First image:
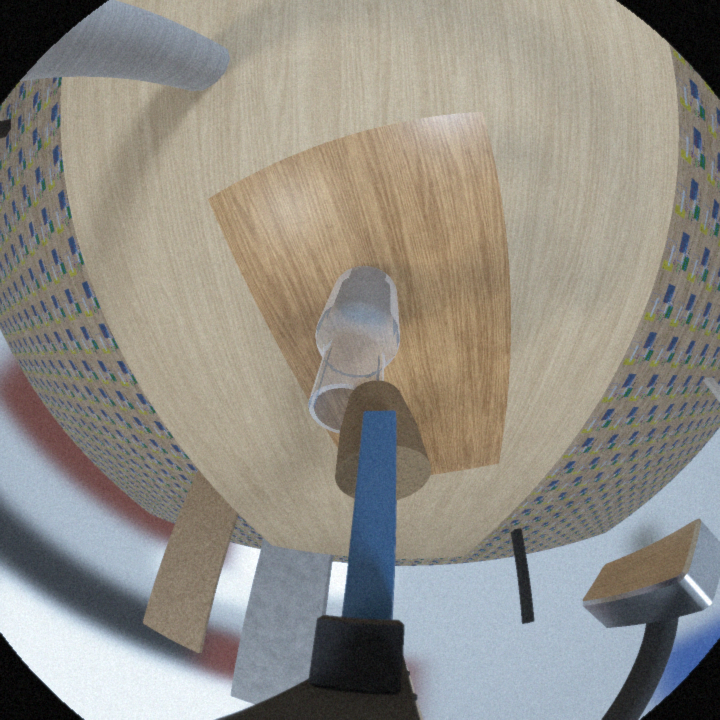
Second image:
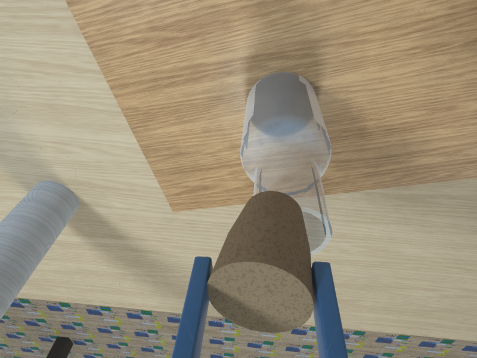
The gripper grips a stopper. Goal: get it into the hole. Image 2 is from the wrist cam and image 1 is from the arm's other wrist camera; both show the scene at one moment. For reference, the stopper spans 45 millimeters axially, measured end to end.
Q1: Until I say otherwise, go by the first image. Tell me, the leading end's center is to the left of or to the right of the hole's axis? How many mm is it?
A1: 14.6 mm right

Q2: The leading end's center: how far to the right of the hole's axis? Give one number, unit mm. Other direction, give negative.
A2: +14.6

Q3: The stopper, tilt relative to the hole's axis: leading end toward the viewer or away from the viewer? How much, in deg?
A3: 8° away

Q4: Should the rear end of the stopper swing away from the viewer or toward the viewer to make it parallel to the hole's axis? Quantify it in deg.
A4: 8° away

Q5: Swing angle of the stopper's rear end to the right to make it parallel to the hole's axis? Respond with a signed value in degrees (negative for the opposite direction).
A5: -5

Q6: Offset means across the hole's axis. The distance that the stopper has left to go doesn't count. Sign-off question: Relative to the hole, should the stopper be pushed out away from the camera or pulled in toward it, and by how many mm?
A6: Out away from the camera, 12.5 mm

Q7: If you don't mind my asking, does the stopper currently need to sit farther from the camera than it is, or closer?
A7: farther
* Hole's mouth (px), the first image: (345, 411)
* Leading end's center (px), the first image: (375, 402)
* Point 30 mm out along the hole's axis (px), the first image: (337, 459)
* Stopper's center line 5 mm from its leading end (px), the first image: (376, 409)
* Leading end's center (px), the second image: (273, 215)
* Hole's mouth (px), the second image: (291, 234)
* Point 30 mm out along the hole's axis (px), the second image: (295, 290)
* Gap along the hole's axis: 3.3 mm
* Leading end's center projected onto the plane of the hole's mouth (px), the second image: (272, 209)
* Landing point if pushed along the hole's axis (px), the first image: (375, 398)

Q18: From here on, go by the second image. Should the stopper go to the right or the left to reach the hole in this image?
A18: The right

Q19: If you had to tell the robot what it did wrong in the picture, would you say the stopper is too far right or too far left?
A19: I'd say it's too far left.
